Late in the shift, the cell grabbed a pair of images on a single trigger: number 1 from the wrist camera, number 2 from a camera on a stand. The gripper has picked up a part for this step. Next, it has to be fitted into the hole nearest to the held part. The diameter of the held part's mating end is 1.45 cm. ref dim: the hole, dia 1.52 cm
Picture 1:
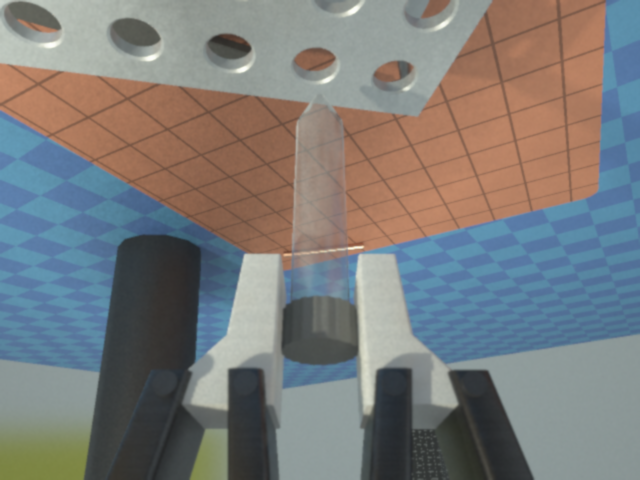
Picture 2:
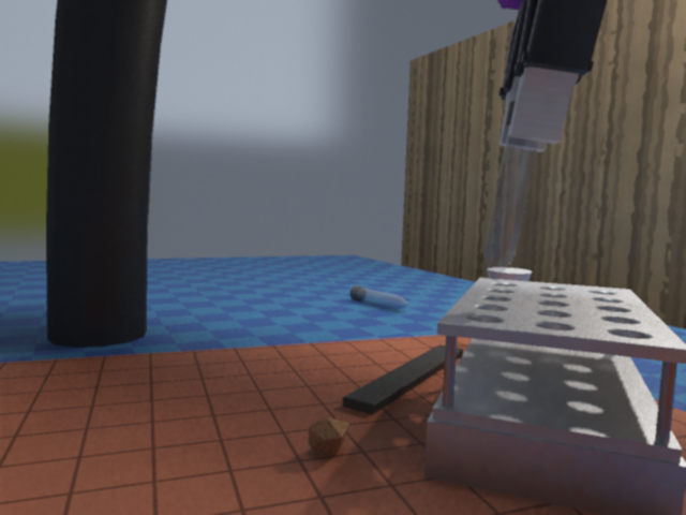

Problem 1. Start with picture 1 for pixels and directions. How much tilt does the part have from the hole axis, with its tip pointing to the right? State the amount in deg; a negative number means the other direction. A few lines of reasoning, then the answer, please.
Tip at (319, 98)
50 mm back along its center line: (319, 224)
If it were straight, that would be at (328, 236)
The difference has a component of 7.8 px to the left
At about 3.62 px/mm, that's 7.8 / 3.62 = 2.2 mm
Its tail end leans asin(2.2 / 50) = 3° that way, so its tip points to the right
Final answer: 3
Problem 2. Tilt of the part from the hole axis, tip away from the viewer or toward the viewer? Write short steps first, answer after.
If it were straight, the part would be seen about 49° from end-on
It's seen about 41° from end-on
Its tail end leans 49 - 41 = 8° toward the viewer, so its tip points away from the viewer
Final answer: away
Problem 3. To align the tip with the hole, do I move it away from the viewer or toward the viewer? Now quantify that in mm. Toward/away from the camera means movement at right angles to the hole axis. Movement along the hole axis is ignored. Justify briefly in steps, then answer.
Picture 1: tip at (319, 98), hole at (315, 66)
Picture 2: tip at (494, 279), hole at (491, 307)
Let g be the gap along the axis, d the offset away from picture 1's camera, and s the offset to the right in picture 1
s ≈ 0.8 mm
In picture 1 it looks 9.8 mm out along the axis: 0.71 g + 0.7 d = 9.8
In picture 2 it looks 13.6 mm out along the axis: 0.98 g - 0.04 d - 0.18 s = 13.6
Solving: g = 14.0 mm, d = -0.2 mm
Final answer: 0.2 mm away
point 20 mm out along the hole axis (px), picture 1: (318, 113)
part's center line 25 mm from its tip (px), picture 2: (504, 229)
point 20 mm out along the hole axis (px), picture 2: (494, 267)
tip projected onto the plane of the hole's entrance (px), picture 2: (492, 307)
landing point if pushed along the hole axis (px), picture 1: (317, 66)
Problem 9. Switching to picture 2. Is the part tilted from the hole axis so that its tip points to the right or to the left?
left
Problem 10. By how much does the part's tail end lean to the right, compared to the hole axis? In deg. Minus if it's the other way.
7
